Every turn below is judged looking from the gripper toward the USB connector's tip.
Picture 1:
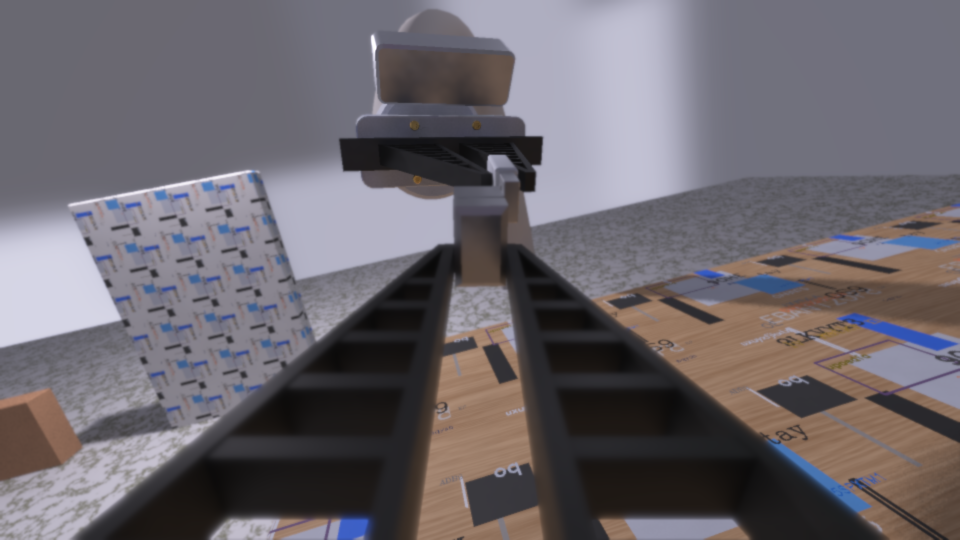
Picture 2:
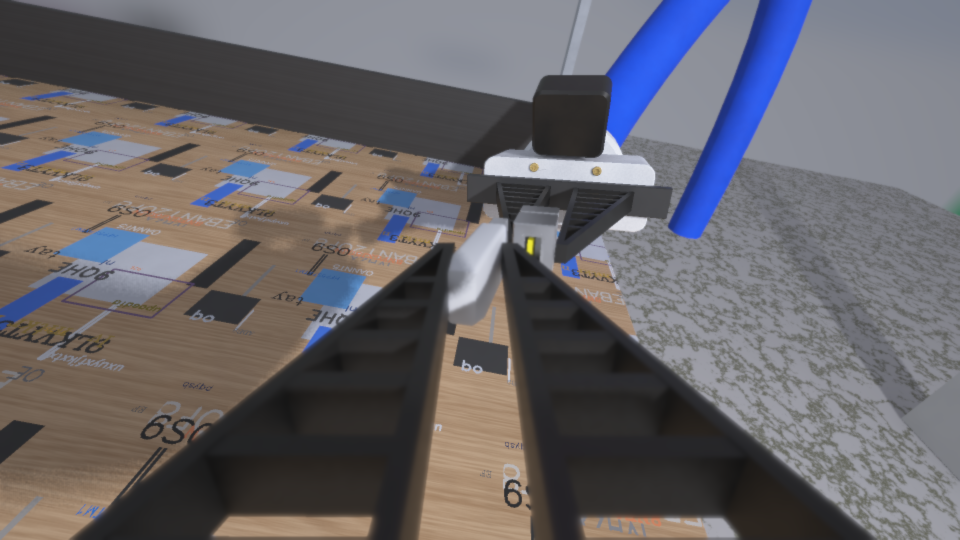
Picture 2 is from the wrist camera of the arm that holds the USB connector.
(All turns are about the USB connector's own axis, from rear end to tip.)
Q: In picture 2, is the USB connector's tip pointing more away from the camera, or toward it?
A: Away
